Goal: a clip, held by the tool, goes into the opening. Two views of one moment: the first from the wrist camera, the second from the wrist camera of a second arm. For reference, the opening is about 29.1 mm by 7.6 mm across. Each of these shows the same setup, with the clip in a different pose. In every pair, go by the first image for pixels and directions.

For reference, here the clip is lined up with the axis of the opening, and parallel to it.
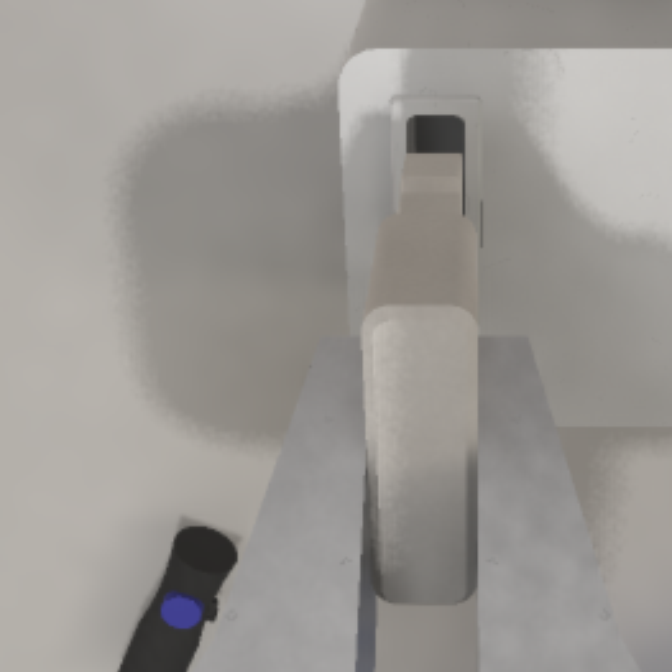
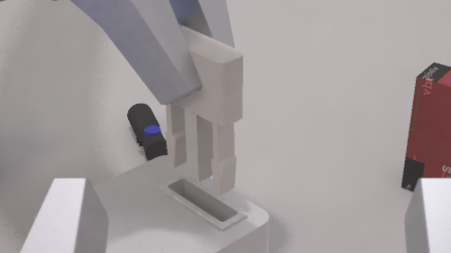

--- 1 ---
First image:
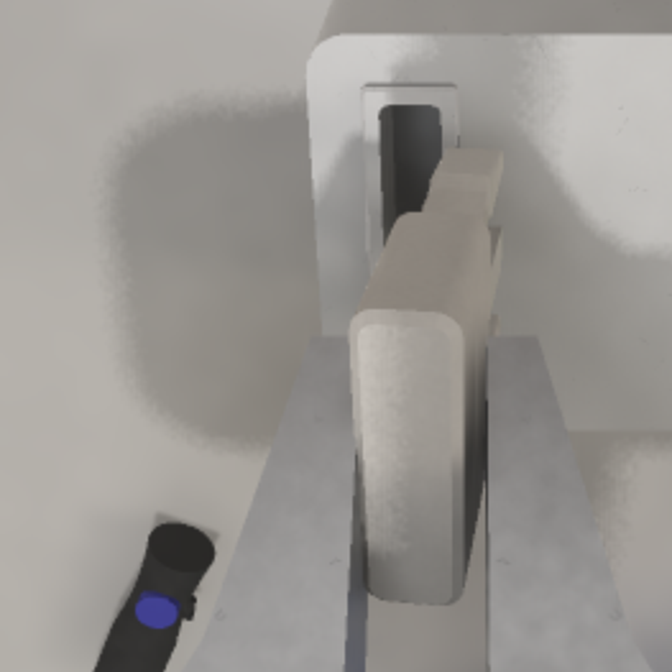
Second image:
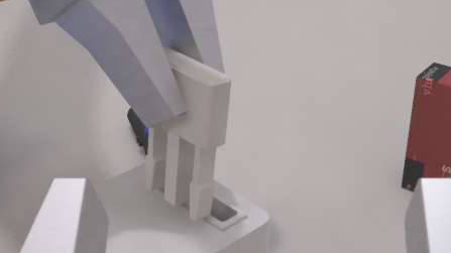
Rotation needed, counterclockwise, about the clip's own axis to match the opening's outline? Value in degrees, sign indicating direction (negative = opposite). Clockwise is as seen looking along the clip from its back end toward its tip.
0
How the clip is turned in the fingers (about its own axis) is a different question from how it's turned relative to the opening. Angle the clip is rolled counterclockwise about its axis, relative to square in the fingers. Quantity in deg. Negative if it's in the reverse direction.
0
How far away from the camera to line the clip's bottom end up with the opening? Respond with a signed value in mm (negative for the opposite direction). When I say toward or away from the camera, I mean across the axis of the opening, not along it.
-2.9
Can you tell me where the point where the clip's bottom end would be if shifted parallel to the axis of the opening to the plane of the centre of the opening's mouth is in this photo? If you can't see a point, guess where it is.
(474, 238)
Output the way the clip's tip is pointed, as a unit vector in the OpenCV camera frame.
[0.13, -0.45, 0.88]

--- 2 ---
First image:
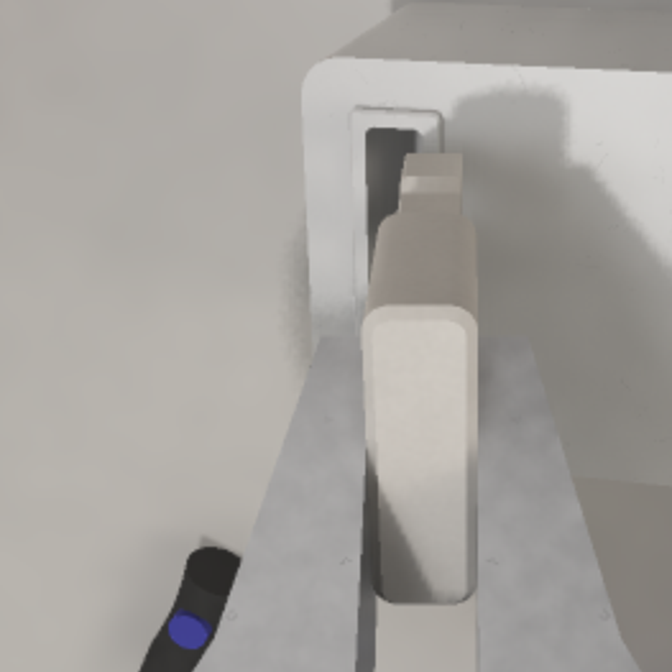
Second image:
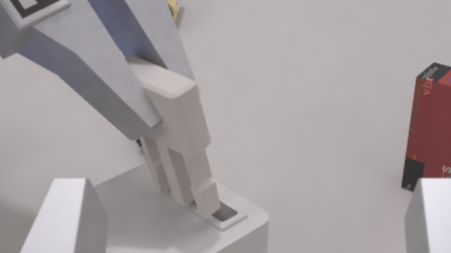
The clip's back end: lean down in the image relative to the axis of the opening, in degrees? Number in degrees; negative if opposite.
4
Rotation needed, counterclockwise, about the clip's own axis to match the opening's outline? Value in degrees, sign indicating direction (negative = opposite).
0
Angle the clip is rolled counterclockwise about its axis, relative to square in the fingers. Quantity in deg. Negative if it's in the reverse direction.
0
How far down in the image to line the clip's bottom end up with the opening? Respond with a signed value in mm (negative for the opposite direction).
0.0
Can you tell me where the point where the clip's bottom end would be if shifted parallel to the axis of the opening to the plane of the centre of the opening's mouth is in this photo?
(440, 239)
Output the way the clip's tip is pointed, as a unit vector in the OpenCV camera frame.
[0.00, -0.43, 0.90]

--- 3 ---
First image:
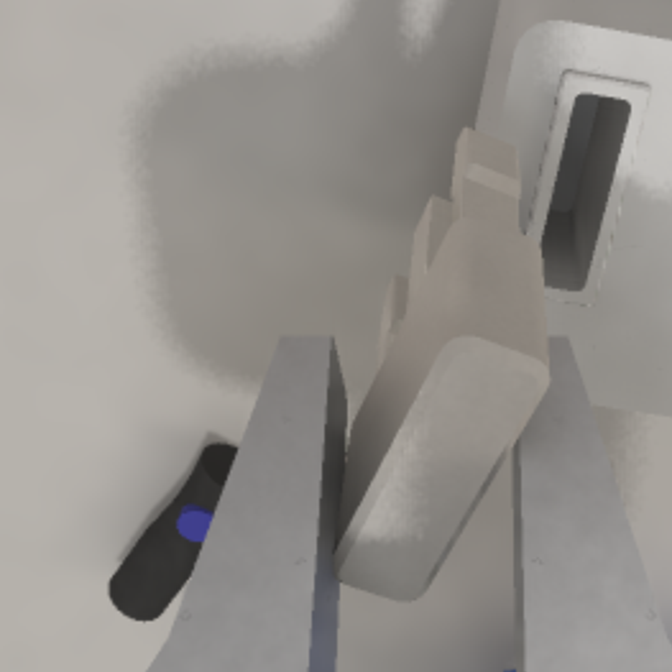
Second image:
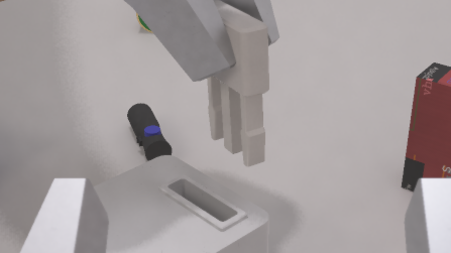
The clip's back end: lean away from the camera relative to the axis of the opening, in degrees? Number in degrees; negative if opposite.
4
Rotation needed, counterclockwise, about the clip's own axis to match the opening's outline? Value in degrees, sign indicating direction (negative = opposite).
13
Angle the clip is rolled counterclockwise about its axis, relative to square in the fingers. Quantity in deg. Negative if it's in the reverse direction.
-24
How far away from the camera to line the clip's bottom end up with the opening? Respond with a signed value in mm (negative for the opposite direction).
3.5
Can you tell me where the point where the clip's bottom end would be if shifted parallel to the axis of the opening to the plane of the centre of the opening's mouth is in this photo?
(451, 181)
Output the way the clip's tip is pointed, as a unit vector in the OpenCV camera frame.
[0.02, -0.53, 0.85]
